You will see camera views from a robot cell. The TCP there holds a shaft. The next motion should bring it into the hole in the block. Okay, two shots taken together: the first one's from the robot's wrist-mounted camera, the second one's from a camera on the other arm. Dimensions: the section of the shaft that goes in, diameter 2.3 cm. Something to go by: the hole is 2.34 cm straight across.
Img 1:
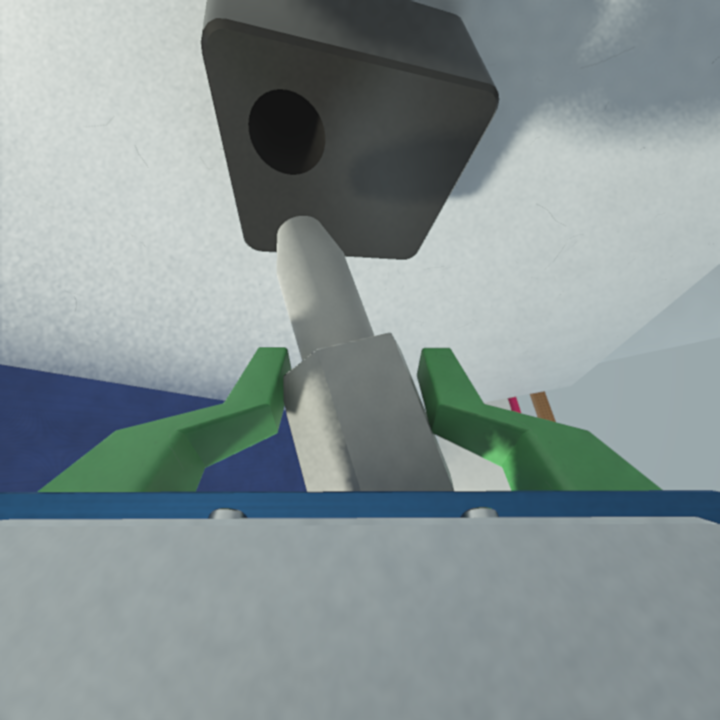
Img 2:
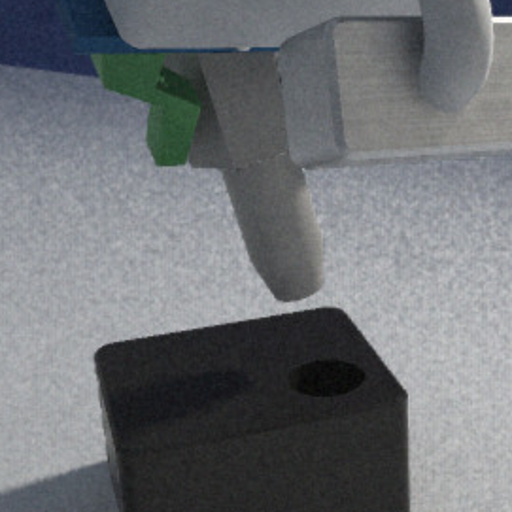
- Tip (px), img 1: [300, 235]
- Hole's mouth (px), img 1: [288, 137]
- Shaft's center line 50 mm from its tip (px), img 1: [346, 370]
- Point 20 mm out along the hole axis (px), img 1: [290, 182]
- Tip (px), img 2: [298, 289]
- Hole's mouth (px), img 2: [326, 377]
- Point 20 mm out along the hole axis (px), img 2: [323, 318]
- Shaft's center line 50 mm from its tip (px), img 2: [252, 138]
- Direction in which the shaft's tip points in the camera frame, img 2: [0.24, 0.89, 0.39]
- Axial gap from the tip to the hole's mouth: 24 mm
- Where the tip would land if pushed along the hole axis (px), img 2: [303, 357]
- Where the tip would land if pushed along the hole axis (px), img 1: [297, 186]
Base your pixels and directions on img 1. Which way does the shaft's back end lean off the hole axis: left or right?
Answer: Right
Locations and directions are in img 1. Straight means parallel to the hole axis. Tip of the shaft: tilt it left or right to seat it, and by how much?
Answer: Right by 12°
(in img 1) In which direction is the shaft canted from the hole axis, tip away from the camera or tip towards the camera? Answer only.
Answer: Towards
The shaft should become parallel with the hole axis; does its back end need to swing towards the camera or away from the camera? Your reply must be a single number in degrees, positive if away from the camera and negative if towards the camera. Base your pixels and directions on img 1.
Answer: -3
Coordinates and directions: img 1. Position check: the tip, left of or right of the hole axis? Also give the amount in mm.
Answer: Right, 2 mm
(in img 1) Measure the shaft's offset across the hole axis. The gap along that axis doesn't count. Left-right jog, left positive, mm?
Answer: 2 mm
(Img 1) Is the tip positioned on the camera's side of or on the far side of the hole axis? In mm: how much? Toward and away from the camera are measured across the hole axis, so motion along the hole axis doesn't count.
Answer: Far side, 16 mm
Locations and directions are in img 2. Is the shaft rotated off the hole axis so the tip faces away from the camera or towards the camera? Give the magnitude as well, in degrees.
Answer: Away, 1 deg
